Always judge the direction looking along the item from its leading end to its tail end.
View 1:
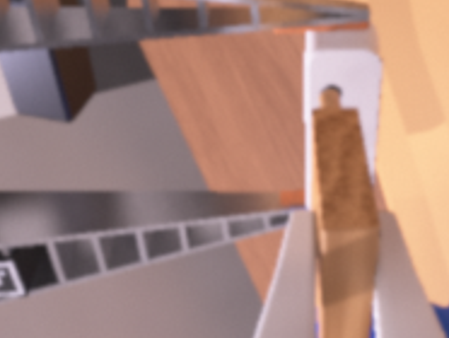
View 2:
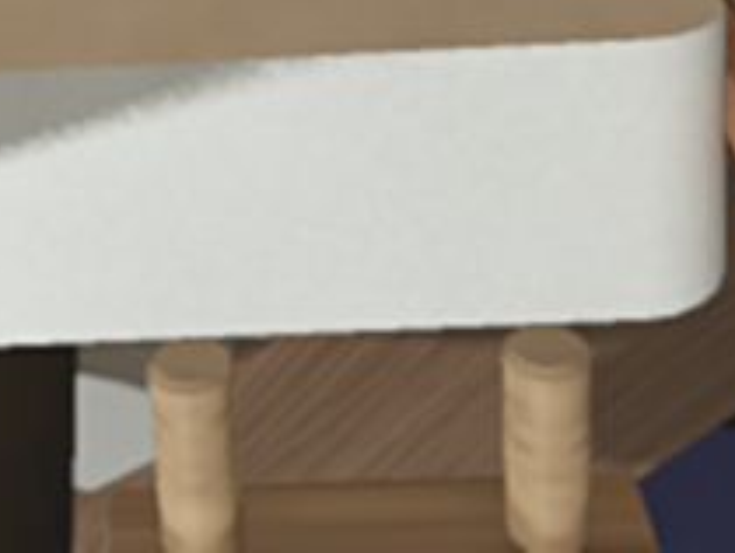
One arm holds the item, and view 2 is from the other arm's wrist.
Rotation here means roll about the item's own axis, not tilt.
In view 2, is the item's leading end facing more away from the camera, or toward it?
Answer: Toward
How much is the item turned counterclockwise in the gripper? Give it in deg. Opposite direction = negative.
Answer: 0
